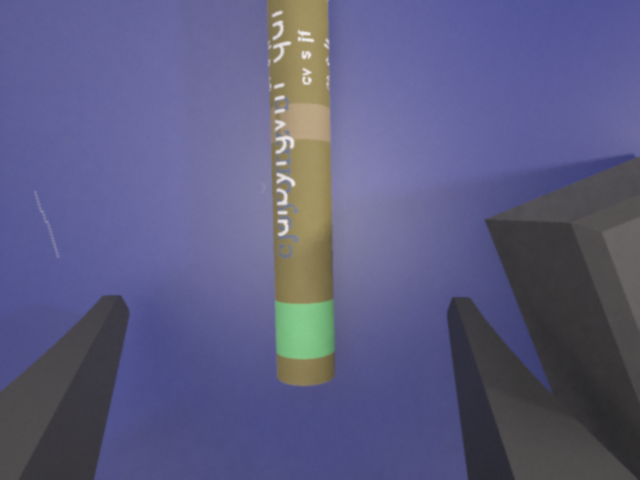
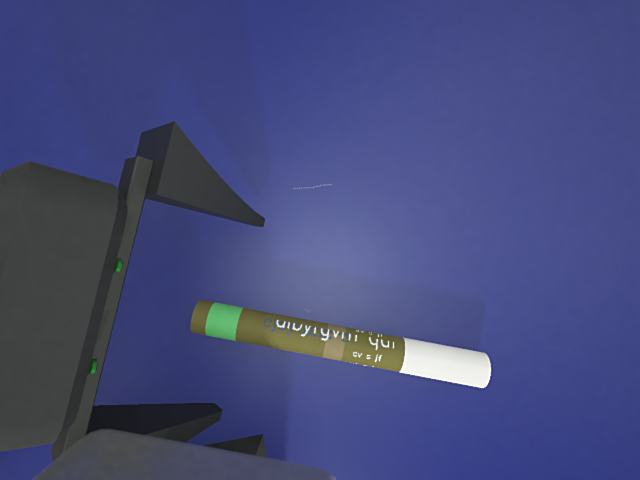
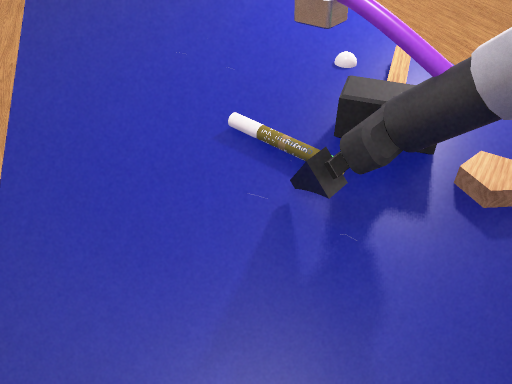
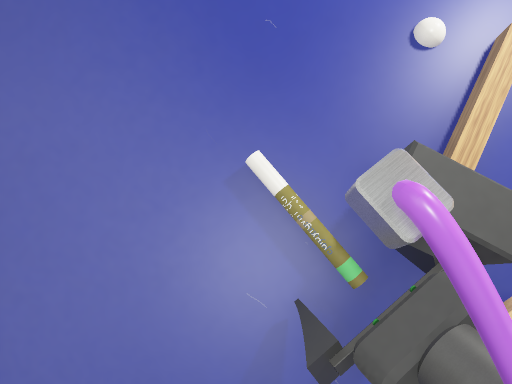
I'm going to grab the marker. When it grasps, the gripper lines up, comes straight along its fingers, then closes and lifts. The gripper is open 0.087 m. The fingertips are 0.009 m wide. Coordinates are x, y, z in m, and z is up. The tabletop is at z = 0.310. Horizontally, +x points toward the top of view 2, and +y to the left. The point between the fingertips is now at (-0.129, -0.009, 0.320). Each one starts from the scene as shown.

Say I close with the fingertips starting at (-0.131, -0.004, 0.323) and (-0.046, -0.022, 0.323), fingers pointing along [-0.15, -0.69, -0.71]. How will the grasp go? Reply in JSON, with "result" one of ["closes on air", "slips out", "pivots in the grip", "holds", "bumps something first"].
{"result": "bumps something first"}

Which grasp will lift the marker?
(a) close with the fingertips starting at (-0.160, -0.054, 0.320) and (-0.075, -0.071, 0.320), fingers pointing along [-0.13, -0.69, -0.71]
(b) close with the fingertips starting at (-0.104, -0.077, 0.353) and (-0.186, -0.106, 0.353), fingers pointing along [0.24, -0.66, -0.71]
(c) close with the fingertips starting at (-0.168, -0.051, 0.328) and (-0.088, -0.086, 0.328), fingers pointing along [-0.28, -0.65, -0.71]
(a)

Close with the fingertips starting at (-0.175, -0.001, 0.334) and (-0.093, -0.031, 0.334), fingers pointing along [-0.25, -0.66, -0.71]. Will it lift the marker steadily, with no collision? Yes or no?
No
